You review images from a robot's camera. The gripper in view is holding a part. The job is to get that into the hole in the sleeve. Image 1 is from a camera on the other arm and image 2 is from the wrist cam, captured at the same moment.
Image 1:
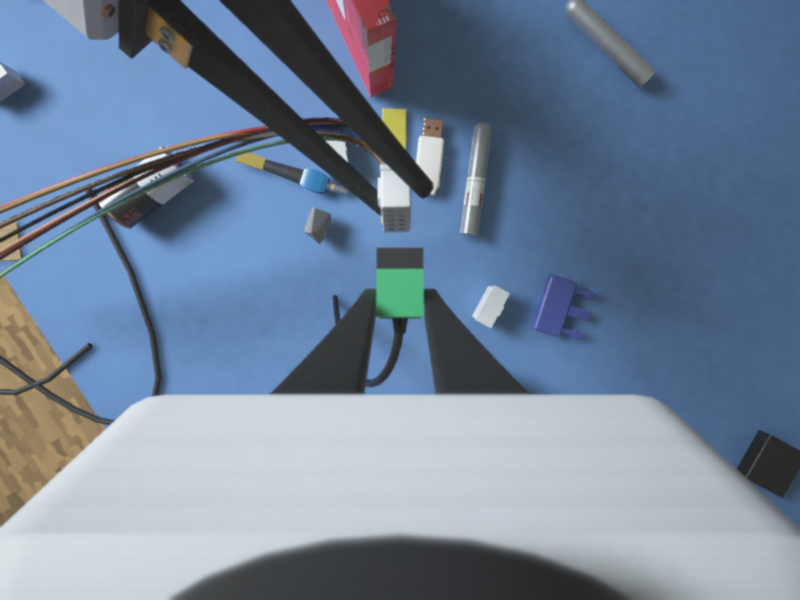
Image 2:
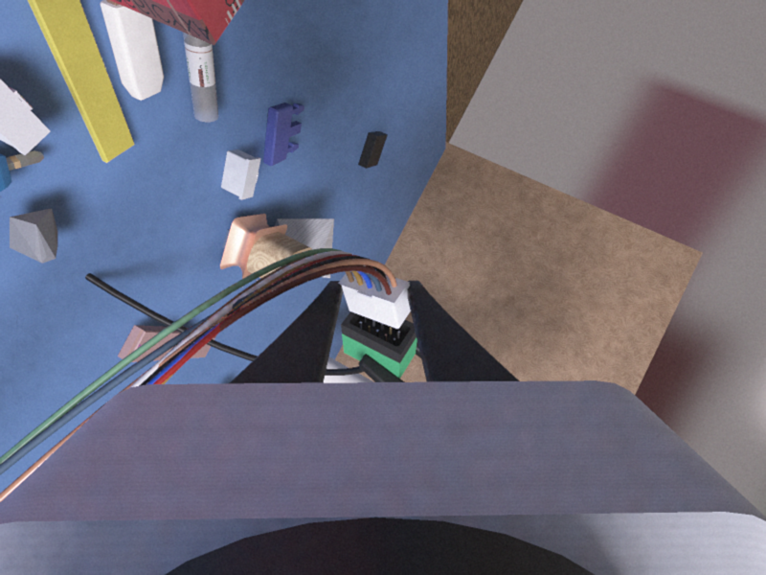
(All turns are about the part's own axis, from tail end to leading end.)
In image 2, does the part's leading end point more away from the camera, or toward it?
Away
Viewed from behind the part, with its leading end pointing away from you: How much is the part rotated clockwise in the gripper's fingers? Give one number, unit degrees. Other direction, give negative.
31
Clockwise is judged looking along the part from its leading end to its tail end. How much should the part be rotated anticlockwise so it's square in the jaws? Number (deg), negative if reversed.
-31
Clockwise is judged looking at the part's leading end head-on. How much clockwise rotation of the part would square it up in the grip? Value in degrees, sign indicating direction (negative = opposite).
31
